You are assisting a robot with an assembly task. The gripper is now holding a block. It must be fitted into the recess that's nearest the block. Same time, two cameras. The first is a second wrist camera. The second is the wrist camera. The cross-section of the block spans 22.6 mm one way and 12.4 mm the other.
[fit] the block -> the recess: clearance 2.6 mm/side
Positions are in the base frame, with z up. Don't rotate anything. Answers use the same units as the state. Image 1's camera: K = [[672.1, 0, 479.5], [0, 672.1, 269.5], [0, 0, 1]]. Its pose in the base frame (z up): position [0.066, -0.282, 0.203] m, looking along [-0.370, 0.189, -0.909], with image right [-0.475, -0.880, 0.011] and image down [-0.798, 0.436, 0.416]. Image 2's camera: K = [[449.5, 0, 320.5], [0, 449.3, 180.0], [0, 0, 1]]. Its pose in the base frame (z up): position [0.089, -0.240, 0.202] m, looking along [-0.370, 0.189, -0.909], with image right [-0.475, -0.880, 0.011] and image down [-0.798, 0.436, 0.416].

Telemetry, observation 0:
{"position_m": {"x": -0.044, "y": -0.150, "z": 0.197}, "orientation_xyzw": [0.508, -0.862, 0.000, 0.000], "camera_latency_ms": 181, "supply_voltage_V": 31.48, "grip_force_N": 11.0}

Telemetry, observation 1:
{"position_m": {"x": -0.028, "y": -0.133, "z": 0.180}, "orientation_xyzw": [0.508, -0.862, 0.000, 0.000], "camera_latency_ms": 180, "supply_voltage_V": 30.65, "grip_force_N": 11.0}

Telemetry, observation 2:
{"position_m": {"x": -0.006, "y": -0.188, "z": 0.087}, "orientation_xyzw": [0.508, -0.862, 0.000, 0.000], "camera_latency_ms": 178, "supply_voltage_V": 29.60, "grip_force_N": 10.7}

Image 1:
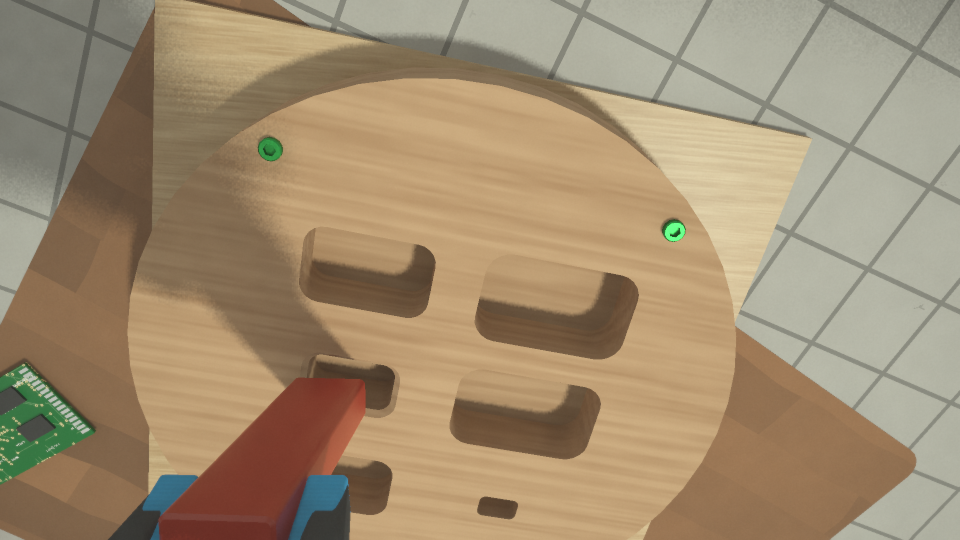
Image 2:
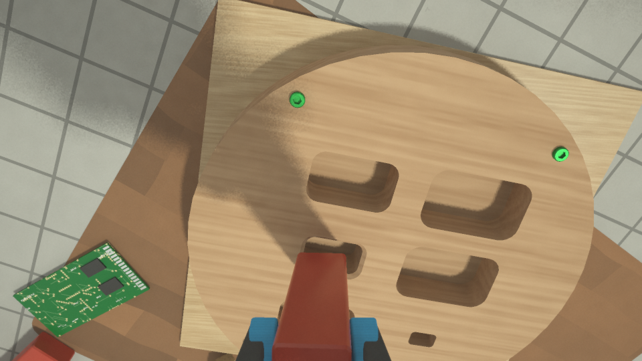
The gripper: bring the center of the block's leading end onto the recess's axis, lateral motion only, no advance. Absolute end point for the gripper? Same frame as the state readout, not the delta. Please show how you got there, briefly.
Now at {"x": -0.006, "y": -0.188, "z": 0.087}
Move by {"x": -0.002, "y": -0.005, "z": 0.000}
x: -0.006 - 0.002 = -0.008
y: -0.188 - 0.005 = -0.193
z: 0.087 + 0.000 = 0.087
Answer: {"x": -0.008, "y": -0.193, "z": 0.087}
